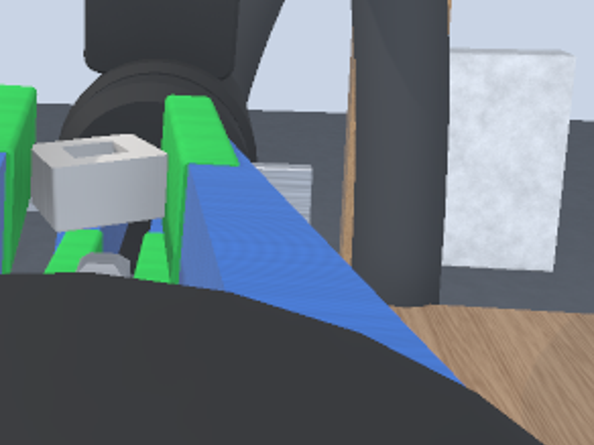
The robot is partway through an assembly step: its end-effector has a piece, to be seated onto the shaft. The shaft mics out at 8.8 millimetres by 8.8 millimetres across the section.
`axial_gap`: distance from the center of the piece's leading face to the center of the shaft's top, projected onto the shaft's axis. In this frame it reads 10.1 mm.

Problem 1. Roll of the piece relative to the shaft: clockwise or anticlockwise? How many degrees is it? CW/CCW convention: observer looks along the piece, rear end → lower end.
anticlockwise, 24°
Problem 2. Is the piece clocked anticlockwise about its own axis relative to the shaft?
yes
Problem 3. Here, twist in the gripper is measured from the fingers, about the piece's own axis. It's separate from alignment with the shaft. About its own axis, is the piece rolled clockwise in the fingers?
no
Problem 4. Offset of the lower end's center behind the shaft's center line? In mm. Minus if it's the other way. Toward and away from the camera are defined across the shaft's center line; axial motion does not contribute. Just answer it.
-3.6
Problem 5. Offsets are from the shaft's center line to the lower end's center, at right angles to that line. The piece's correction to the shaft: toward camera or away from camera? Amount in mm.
Away from camera, 3.6 mm.
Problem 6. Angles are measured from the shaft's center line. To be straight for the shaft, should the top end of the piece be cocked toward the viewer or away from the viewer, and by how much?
Toward the viewer, 3°
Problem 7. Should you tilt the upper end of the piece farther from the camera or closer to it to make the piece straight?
closer
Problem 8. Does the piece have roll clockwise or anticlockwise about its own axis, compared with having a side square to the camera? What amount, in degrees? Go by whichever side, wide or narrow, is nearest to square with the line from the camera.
anticlockwise, 16°
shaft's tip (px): (102, 258)
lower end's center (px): (97, 209)
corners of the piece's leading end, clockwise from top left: (30, 202), (133, 189), (171, 217), (56, 233)
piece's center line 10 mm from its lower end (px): (94, 150)
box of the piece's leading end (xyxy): [30, 189, 171, 233]
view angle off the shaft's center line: 67°
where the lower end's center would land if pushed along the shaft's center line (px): (97, 266)
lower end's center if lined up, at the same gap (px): (102, 202)
